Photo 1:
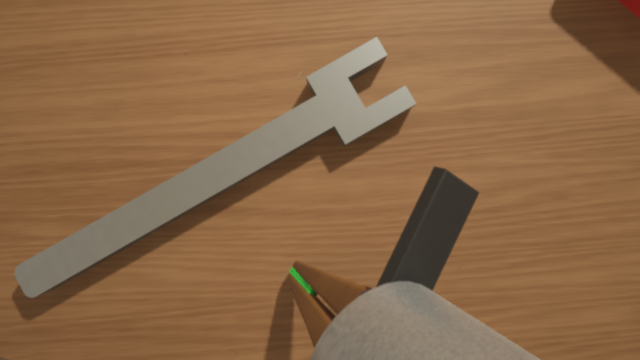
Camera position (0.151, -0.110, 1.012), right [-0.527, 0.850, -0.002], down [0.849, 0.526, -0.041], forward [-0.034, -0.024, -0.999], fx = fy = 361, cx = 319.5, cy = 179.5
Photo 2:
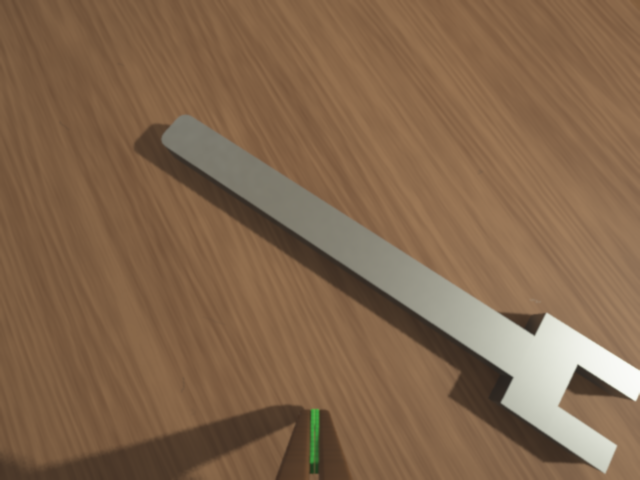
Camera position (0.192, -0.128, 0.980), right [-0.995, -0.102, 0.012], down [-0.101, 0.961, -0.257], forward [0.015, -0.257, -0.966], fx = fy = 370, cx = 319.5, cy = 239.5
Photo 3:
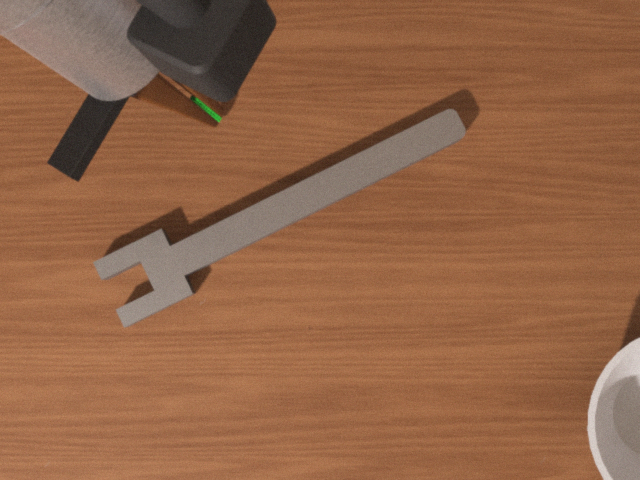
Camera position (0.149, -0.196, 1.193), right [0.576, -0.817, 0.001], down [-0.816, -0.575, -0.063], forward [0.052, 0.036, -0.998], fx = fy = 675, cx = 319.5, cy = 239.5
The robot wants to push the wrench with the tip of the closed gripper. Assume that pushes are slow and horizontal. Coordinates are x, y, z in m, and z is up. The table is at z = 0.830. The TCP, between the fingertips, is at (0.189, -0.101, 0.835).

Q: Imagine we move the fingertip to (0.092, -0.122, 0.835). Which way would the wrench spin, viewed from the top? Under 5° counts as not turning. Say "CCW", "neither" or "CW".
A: CCW
